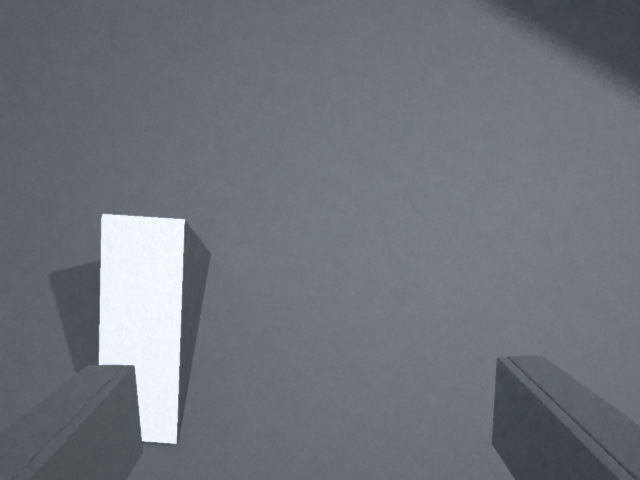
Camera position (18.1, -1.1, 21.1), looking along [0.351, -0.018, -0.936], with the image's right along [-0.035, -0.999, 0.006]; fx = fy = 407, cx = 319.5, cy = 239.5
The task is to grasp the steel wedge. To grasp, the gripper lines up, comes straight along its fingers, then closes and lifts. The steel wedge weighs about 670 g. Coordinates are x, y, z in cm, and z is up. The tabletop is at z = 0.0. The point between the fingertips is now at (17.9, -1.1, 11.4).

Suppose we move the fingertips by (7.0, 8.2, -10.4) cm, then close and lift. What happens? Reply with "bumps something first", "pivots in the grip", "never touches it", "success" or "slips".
success

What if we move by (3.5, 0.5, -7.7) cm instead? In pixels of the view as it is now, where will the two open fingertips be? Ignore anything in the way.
(212, 313) and (395, 310)

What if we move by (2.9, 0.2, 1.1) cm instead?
(125, 267) and (477, 261)
